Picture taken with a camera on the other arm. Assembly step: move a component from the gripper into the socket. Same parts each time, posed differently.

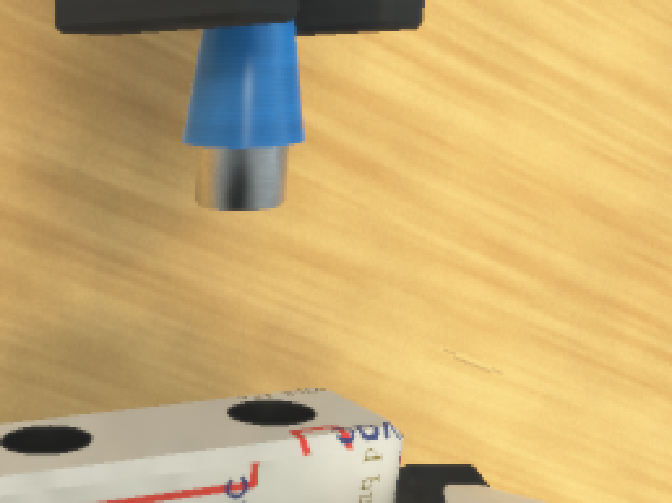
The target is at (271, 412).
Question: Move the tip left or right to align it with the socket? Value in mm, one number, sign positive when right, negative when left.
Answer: 4

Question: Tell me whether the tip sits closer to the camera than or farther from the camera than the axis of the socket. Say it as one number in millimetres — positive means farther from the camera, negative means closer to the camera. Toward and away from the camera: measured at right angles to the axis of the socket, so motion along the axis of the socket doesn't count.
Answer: -7

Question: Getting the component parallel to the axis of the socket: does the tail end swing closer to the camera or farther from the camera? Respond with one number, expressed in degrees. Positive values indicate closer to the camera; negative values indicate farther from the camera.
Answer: -3

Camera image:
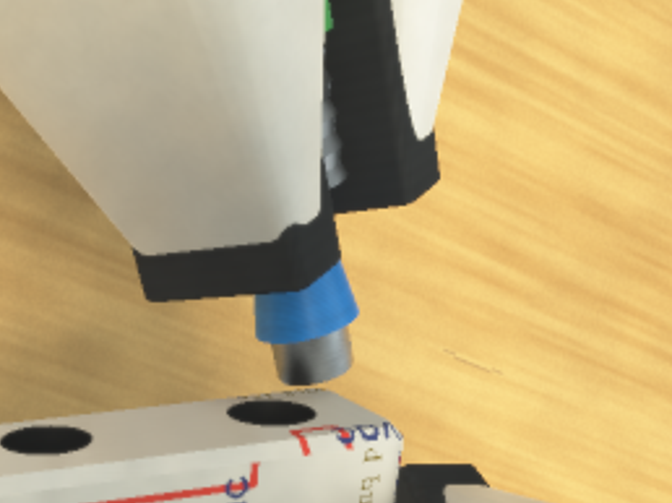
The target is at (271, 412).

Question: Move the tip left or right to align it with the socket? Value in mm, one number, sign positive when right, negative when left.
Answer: -5

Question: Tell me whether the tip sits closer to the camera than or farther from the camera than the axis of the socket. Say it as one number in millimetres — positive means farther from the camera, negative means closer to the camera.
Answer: 6

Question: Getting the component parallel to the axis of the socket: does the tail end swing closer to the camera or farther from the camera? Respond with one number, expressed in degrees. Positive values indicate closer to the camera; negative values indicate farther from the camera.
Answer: -7

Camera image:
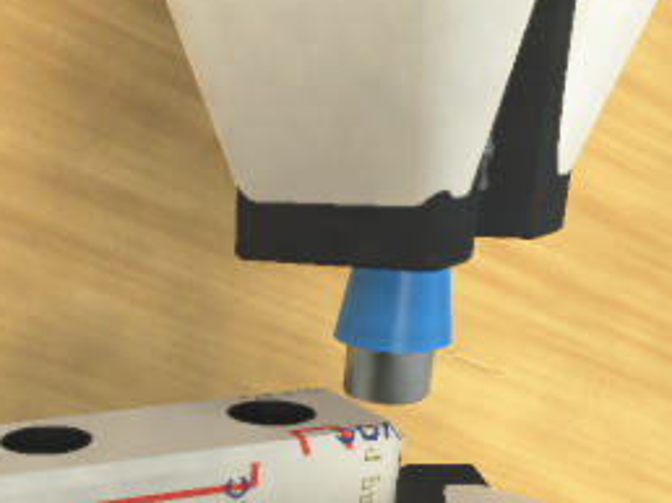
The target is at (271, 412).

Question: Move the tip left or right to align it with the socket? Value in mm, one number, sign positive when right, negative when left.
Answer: -12

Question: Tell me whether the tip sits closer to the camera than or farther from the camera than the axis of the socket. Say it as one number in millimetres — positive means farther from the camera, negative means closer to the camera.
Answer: -5

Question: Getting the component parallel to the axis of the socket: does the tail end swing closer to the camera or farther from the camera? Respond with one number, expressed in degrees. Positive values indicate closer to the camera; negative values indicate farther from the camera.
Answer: -2

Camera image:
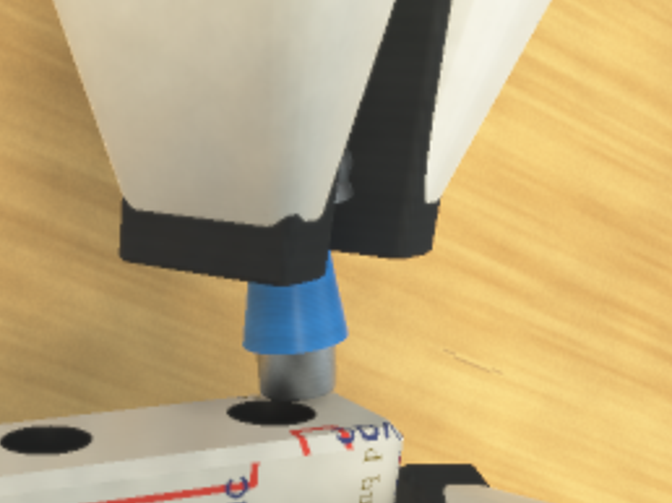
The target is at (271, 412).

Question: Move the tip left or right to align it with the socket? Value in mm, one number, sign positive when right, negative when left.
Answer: -3

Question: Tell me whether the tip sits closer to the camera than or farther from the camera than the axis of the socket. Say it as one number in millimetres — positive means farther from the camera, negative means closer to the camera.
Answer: 4

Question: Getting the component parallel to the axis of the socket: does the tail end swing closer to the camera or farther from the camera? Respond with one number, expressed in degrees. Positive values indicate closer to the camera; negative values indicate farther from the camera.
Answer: -2

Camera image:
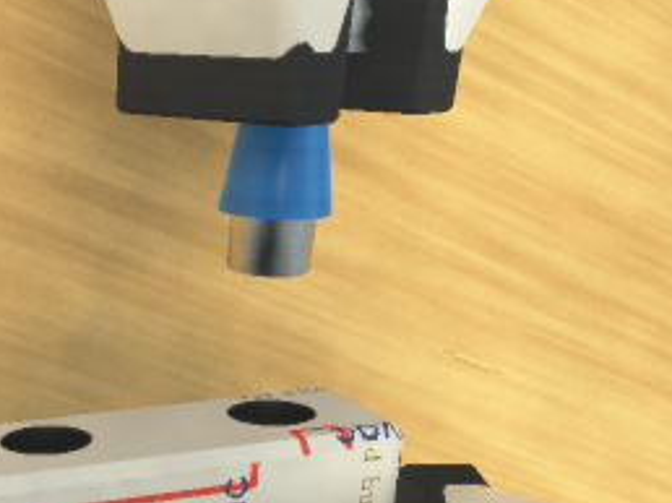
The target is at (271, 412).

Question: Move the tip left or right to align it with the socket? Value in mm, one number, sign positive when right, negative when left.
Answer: 1

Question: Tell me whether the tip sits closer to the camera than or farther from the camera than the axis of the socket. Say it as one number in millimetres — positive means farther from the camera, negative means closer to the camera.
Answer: -2

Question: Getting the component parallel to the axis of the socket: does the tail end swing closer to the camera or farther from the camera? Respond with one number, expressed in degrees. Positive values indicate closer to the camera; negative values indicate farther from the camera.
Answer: -1

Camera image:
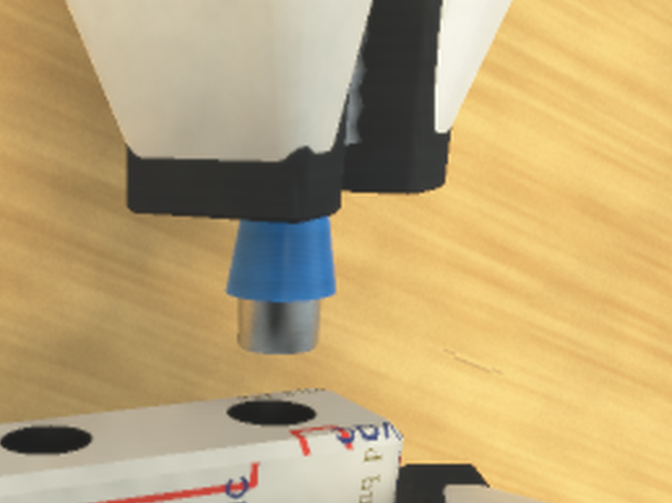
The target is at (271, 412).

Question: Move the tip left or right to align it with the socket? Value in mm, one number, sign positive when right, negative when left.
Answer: 0

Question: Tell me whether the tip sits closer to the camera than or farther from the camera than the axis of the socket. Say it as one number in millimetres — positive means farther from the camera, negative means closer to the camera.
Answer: 0

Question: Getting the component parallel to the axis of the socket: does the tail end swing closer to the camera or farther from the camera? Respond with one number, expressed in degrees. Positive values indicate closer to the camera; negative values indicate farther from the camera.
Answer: 0

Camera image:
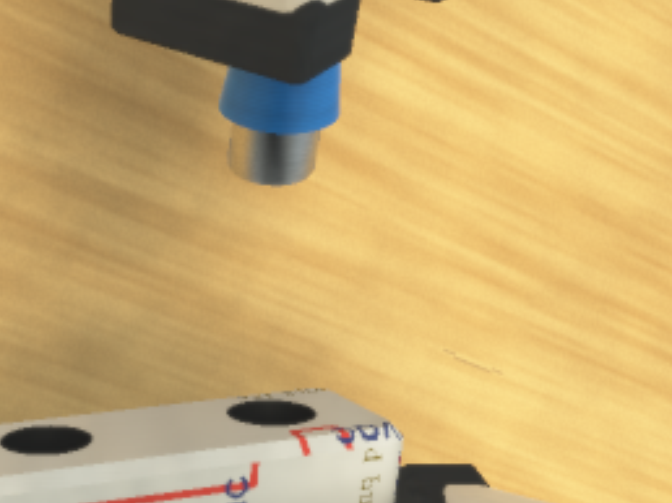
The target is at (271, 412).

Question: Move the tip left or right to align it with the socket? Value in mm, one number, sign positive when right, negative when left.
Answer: 1

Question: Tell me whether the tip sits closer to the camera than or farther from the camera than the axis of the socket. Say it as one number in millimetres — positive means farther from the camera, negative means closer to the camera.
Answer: -2

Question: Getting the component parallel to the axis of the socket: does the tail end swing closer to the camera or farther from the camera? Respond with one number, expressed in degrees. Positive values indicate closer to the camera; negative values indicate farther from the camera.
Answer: -20

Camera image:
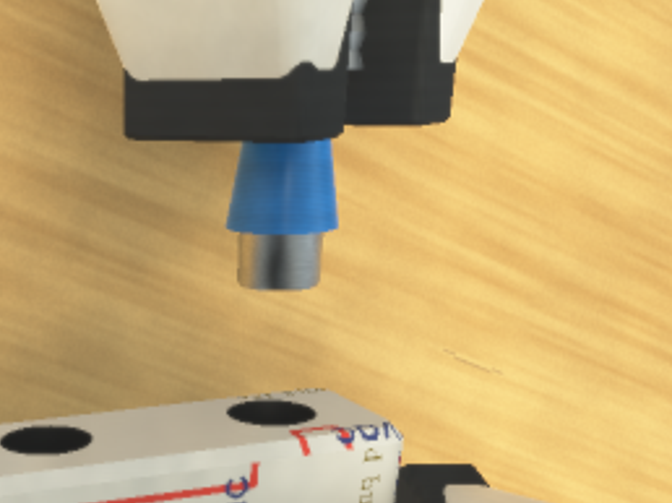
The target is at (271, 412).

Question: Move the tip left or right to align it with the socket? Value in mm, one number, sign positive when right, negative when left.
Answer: 0

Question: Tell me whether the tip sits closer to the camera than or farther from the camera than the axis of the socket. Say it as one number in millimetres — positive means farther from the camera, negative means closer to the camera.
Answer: 0

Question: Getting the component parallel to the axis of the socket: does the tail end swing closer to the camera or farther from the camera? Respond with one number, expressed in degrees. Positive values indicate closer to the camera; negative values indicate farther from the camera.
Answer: 0
